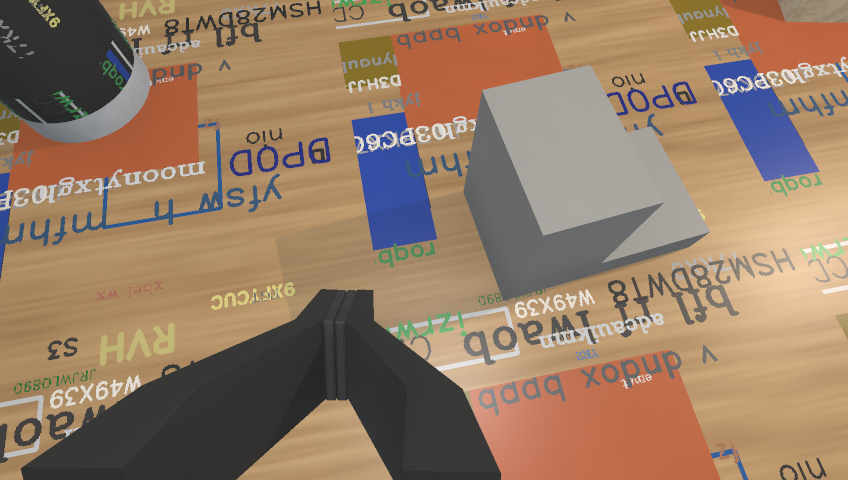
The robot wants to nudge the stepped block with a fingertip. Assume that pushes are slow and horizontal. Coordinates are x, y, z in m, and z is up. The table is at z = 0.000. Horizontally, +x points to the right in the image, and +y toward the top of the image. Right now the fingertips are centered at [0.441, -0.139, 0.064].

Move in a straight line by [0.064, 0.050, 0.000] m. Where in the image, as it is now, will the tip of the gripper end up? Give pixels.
[564, 164]

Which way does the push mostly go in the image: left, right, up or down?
right

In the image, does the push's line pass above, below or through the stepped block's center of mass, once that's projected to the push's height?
Through it

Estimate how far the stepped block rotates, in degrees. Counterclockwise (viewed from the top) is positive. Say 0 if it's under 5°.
0

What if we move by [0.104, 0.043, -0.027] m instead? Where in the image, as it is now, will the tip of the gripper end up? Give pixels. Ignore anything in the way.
[655, 223]

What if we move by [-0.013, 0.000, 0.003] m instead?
[297, 322]

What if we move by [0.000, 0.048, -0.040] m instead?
[369, 223]

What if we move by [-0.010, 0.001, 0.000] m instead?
[311, 320]

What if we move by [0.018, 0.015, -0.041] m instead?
[415, 308]

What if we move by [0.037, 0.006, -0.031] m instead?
[472, 329]

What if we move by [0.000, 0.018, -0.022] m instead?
[360, 284]

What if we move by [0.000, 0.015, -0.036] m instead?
[364, 305]
